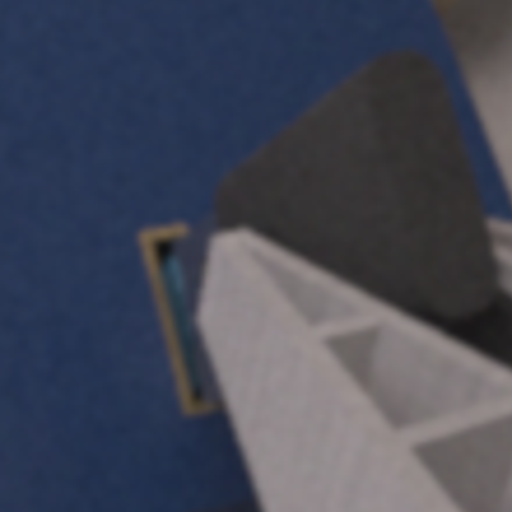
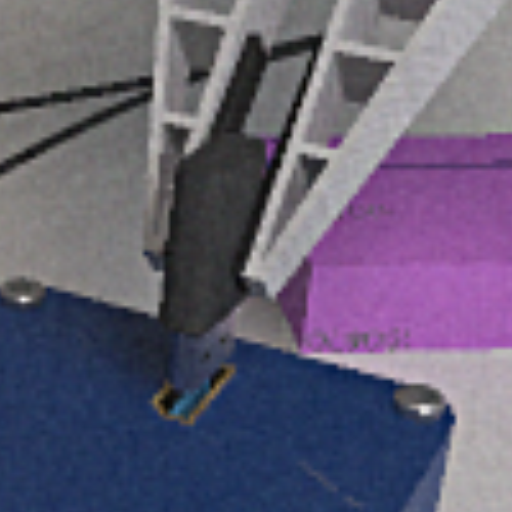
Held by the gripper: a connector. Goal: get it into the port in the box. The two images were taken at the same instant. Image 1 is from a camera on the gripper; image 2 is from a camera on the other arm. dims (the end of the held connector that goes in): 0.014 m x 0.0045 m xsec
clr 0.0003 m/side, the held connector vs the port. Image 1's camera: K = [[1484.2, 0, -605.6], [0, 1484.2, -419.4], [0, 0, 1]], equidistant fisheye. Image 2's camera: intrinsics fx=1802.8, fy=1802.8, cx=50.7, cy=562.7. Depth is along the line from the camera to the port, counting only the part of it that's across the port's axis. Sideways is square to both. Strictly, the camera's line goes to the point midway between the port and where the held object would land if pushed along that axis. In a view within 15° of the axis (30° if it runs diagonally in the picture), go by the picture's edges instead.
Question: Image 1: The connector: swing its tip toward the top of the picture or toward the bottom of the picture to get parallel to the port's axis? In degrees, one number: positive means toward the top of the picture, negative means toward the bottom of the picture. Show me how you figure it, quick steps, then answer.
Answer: Tip at (211,319)
30 mm back along its center line: (430,181)
If it were straight, that would be at (408,134)
The difference has a component of 48.4 px toward the bottom of the picture
At about 14.67 px/mm, that's 48.4 / 14.67 = 3.3 mm
Its tail end leans asin(3.3 / 30) = 6° that way, so its tip points toward the top of the picture
Answer: -6
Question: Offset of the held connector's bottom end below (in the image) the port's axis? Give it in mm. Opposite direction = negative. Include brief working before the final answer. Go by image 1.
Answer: Tip at (211,319), port at (198,315)
Gap along the axis ≈ 1.9 mm
Pushed straight in, it lands at (201,328)
Its miss has a component of 11.7 px toward the bottom of the picture
Scale that way ≈ 11.65 px/mm
Offset = 11.7 / 11.65 = 1.0 mm
Answer: 1.0
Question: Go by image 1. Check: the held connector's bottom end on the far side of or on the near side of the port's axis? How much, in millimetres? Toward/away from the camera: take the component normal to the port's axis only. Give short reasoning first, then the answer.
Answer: Image 1: tip at (211,319), port at (198,315)
Image 2: tip at (196,373), port at (191,389)
Let g be the gap along the axis, d the offset away from image 1's camera, and s the offset downward in image 1
s ≈ 1.0 mm
In image 1 it looks 0.6 mm out along the axis: 0.56 g + 0.83 d - 0.01 s = 0.6
In image 2 it looks 2.2 mm out along the axis: 0.85 g - 0.06 d + 0.51 s = 2.2
Solving: g = 1.9 mm, d = -0.6 mm
Answer: 0.6 mm to the near side
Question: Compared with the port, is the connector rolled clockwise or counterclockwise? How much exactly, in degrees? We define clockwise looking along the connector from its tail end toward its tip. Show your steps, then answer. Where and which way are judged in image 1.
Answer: Across its tip, its midline runs from (194,238) to (228,402)
Matched to the port, that would run from (194,238) to (228,402)
So it's rolled about 0°
Answer: 0°
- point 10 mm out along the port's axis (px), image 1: (255,264)
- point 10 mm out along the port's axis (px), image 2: (197,323)
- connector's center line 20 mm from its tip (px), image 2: (213,231)
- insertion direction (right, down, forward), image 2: [-0.03, 0.80, 0.60]
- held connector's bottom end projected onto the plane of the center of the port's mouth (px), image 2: (194,385)
